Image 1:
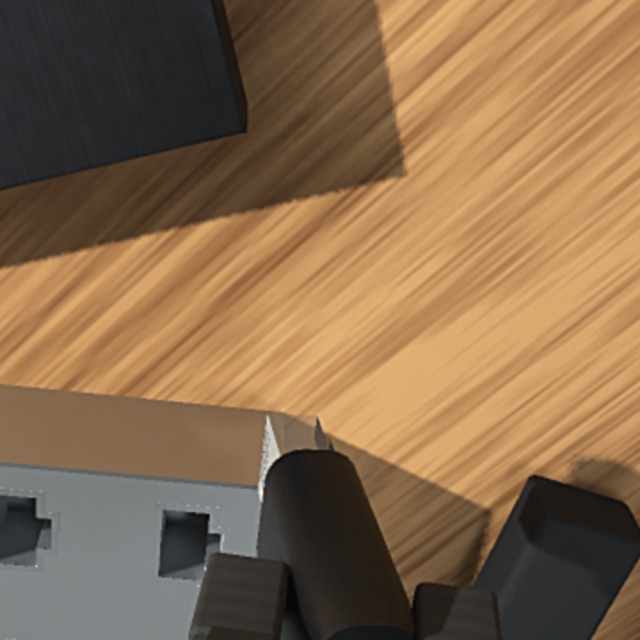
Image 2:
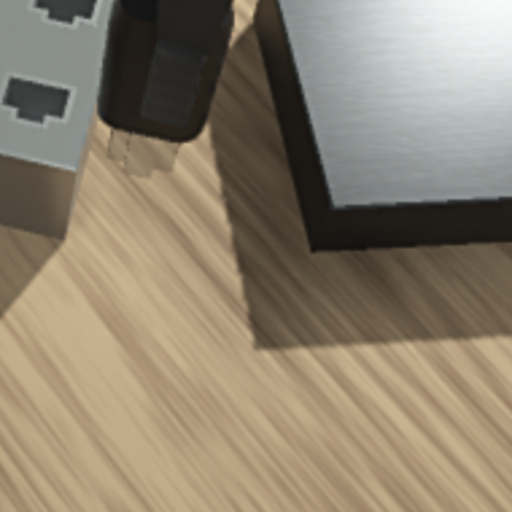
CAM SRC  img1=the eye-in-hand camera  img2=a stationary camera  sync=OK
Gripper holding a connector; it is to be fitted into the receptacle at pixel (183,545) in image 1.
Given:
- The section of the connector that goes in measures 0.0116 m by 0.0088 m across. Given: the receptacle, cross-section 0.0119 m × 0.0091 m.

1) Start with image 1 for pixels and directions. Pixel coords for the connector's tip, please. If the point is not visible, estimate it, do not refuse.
[287, 452]

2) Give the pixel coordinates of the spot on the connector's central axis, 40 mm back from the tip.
[344, 638]

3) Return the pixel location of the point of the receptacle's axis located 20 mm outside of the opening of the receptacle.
[175, 626]

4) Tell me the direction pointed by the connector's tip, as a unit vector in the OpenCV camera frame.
[-0.17, -0.55, 0.82]

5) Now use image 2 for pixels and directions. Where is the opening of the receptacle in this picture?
[36, 97]

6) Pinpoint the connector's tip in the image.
[142, 150]

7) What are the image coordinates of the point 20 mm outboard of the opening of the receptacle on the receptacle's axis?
[43, 30]

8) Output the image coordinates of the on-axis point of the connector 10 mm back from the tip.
[148, 123]

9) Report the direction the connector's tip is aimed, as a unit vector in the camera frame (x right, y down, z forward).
[0.05, 0.44, 0.90]

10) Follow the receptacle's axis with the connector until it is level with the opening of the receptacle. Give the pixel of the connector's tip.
[136, 177]

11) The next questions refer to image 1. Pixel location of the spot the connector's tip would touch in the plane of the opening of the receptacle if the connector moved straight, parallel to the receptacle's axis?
[285, 422]

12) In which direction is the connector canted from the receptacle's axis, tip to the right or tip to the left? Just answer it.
Left

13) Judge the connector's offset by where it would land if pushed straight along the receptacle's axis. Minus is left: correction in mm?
-13.9 mm

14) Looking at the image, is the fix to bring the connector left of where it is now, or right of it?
The fix is to bring it left.

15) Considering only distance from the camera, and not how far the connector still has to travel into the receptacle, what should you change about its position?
Move it farther from the camera

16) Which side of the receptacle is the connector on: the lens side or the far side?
the lens side
